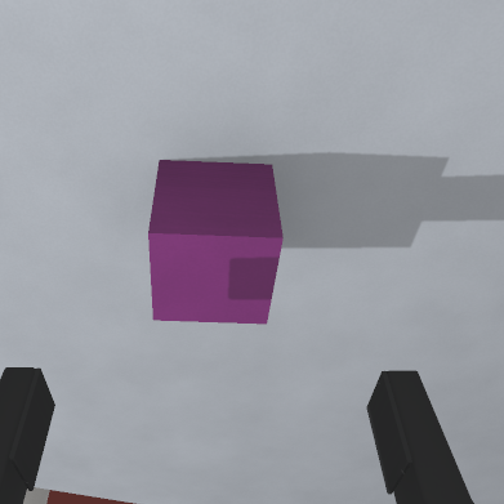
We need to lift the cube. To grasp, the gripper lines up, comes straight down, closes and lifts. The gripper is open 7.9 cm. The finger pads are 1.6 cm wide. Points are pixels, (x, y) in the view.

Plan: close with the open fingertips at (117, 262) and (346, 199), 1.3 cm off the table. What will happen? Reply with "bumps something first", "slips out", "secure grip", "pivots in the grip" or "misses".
secure grip
